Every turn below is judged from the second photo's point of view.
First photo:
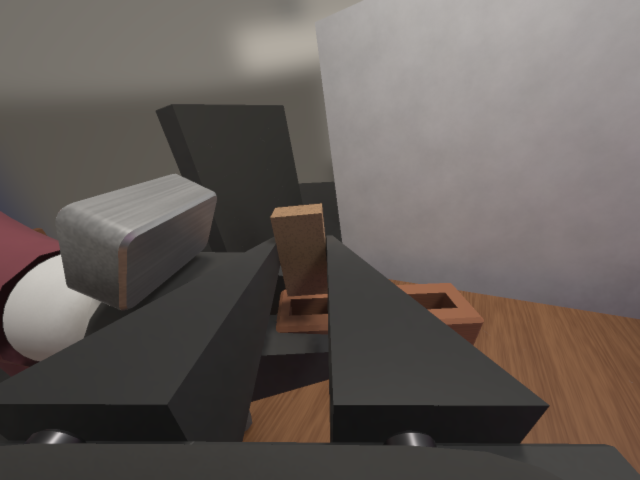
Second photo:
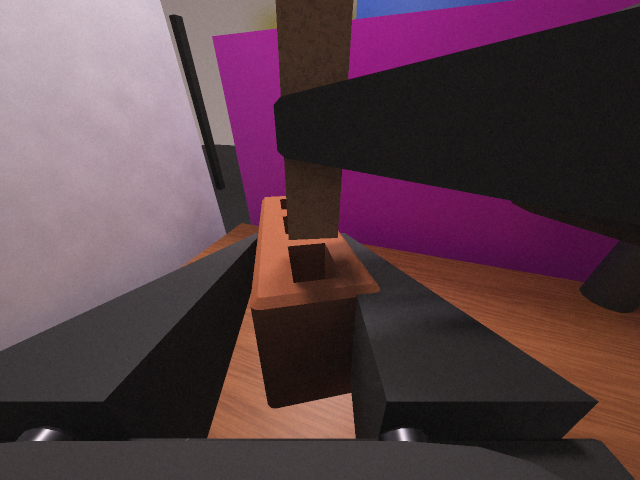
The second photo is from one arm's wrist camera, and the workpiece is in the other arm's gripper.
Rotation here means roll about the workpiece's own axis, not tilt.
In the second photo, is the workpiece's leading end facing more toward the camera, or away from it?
Away
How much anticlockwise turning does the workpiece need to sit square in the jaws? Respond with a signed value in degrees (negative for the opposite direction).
0
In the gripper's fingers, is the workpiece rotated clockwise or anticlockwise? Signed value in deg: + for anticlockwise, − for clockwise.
0
